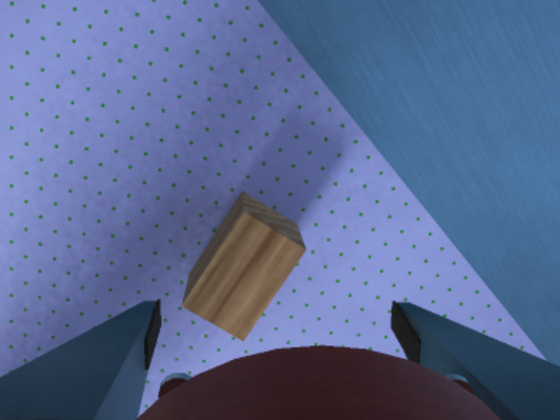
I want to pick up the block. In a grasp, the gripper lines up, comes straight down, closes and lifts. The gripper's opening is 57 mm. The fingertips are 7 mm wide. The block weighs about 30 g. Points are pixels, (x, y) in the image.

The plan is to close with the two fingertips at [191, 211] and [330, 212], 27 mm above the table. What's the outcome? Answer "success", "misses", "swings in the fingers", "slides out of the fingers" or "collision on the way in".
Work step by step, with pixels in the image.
Way in: clear.
The fingers overlap it by 8 mm from their tips.
They meet a corner or a slope.
That's too steep for friction to hold.
Answer: slides out of the fingers
